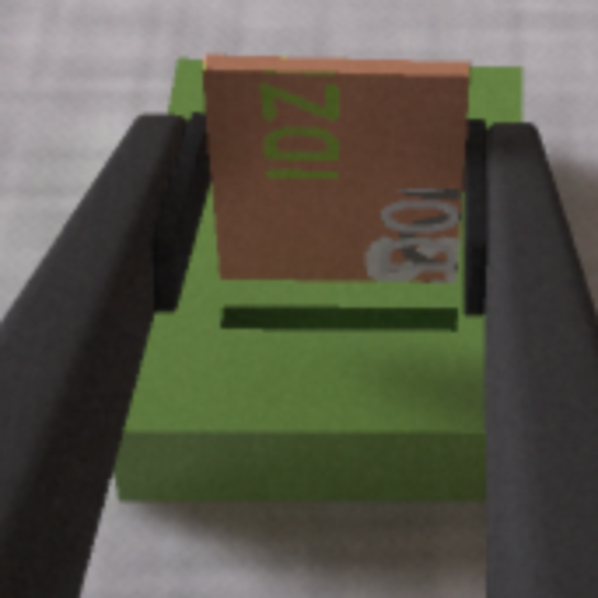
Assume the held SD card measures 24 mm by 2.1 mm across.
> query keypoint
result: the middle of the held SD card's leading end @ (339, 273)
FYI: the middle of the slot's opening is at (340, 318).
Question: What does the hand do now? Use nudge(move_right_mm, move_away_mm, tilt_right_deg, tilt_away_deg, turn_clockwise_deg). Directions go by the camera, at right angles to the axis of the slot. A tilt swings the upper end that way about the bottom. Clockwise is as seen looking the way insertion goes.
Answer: nudge(0.0, -0.1, 0, 0, 0)

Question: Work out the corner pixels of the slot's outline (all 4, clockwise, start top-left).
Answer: (223, 305), (457, 308), (457, 331), (219, 329)

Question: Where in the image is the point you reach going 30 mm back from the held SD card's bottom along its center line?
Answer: (338, 80)

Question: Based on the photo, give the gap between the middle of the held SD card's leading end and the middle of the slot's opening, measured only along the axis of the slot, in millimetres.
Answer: 8 mm

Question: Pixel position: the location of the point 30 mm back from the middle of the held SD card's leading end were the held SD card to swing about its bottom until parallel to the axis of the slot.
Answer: (337, 80)

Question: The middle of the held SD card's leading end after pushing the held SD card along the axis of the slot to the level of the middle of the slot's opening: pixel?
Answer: (340, 318)
